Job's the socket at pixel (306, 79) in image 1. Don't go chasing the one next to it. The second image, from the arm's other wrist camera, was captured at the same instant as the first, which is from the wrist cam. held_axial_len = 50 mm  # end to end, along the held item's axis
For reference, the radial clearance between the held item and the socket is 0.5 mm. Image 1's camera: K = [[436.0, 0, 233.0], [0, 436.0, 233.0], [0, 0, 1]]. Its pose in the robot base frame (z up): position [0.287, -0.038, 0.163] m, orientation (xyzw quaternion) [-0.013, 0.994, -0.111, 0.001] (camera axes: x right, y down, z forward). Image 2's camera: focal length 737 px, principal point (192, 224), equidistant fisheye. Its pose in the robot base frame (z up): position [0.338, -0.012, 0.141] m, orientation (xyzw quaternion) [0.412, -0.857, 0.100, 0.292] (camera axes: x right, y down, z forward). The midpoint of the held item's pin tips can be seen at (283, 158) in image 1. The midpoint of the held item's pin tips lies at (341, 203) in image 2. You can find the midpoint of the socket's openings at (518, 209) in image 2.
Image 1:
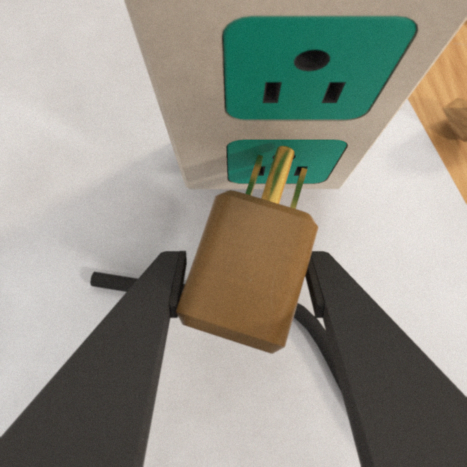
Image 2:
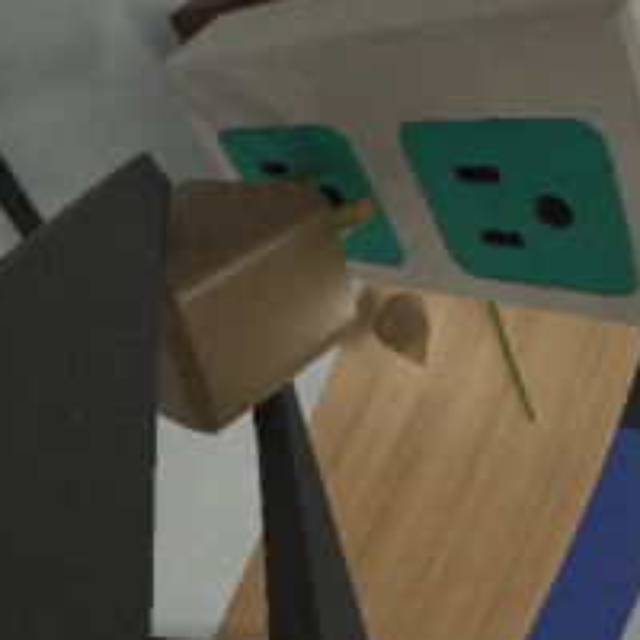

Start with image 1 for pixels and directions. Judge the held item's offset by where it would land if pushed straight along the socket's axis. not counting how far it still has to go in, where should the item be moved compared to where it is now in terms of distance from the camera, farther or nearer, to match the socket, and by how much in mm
nearer, 34 mm
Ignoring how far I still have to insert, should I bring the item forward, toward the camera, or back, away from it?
I should bring it forward.
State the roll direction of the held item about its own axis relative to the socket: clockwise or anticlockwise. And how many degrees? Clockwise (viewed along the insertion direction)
0.0 degrees
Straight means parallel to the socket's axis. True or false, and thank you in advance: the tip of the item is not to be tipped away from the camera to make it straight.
True
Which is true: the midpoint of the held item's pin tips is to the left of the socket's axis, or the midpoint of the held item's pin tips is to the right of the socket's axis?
Left
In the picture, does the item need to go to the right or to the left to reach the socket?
It needs to go to the right.
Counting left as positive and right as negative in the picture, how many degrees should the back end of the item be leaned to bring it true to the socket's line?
-17.3°
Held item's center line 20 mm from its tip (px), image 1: (262, 226)
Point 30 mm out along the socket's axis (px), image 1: (312, 228)
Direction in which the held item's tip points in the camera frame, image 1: [0.30, -0.93, 0.21]
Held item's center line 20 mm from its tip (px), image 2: (261, 252)
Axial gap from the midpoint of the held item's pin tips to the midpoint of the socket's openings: 2 mm
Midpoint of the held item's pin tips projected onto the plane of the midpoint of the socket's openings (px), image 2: (347, 196)
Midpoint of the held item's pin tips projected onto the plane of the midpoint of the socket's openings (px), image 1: (283, 150)
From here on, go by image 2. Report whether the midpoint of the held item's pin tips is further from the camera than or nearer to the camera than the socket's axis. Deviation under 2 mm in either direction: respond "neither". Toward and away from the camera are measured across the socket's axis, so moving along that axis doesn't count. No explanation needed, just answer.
Further
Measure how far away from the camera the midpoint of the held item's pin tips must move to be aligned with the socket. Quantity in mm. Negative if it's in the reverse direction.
-25
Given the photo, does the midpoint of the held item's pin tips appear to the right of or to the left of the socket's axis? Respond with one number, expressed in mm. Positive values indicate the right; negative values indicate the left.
-24
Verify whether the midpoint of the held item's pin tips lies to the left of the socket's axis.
Yes
